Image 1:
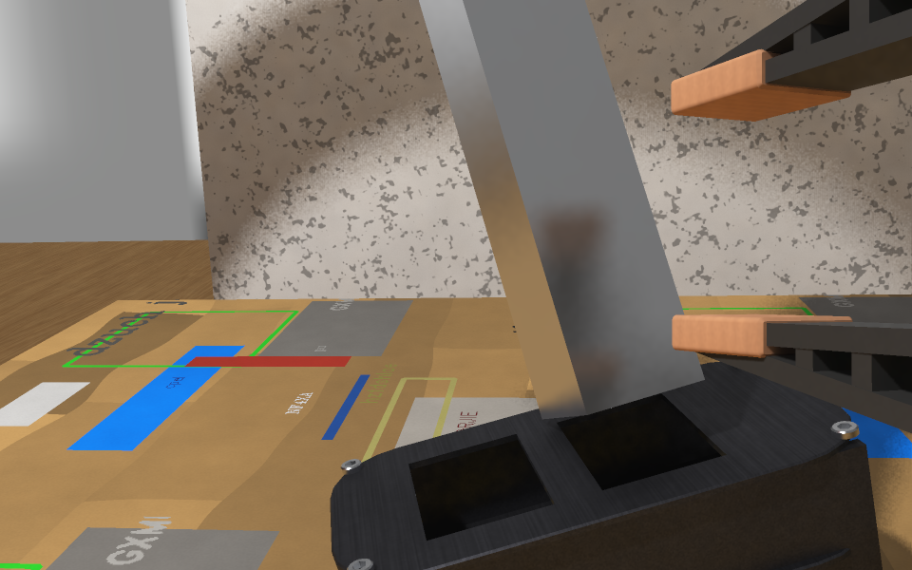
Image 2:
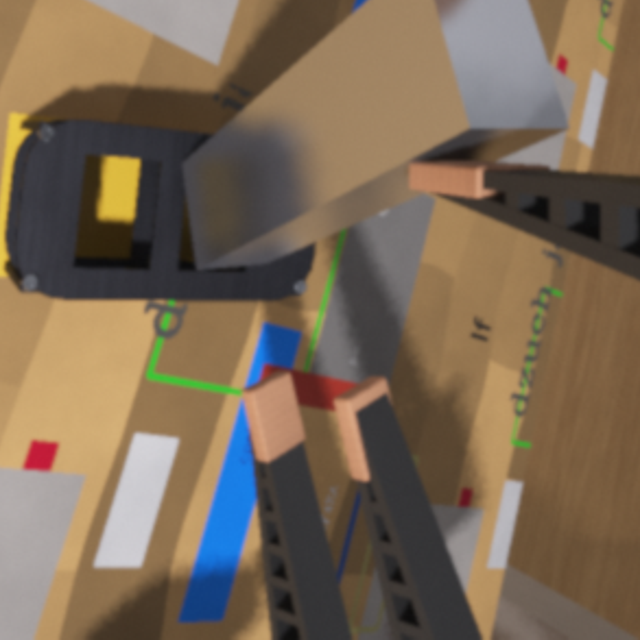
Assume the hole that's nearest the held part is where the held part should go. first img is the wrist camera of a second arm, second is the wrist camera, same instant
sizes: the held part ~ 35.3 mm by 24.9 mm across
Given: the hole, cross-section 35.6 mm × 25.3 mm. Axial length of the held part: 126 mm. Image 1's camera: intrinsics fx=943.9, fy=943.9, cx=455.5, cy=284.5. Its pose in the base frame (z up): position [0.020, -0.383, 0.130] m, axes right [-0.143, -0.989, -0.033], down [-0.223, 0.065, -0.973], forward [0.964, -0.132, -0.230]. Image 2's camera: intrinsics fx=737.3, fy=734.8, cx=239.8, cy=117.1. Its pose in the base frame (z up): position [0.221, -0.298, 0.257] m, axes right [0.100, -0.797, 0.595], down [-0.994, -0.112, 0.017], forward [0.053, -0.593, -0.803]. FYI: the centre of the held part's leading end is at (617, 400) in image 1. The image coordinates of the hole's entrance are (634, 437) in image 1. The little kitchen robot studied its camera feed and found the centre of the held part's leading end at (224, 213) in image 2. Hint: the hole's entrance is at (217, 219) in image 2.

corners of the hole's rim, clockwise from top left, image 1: (556, 422), (661, 393), (726, 454), (602, 490)
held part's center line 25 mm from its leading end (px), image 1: (583, 287)
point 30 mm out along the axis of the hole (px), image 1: (608, 303)
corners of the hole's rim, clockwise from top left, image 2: (188, 163), (255, 170), (245, 272), (177, 270)
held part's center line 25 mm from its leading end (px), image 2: (257, 192)
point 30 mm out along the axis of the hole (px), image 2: (257, 230)
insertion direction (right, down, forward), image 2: [-0.43, 0.00, 0.90]
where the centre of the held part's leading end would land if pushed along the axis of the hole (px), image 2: (214, 210)
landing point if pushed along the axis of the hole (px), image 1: (624, 434)
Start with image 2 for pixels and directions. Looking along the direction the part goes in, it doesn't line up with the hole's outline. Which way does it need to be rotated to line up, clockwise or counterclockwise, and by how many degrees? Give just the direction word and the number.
clockwise 6
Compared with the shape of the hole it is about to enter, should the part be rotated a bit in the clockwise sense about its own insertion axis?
Yes
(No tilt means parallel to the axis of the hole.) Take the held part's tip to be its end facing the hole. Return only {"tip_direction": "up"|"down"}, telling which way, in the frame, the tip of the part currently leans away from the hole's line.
{"tip_direction": "down"}
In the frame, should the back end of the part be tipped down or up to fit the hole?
down
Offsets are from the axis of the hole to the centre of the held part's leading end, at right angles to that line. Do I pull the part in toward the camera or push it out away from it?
Push it out away from the camera, 1.9 mm.
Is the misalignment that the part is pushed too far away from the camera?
No
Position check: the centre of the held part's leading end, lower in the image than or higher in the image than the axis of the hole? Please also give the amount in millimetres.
2.4 mm higher
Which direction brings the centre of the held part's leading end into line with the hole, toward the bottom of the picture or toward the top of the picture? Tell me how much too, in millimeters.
2.4 mm down
